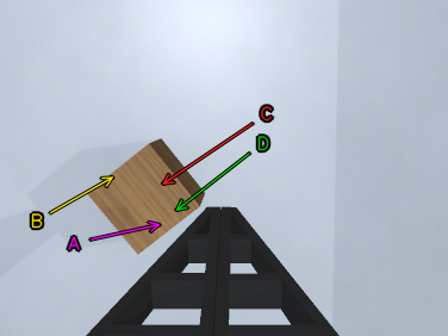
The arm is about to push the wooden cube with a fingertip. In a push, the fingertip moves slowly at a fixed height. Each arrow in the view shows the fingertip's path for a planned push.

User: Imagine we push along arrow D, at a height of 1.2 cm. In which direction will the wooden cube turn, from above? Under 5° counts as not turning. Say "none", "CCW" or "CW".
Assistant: CW
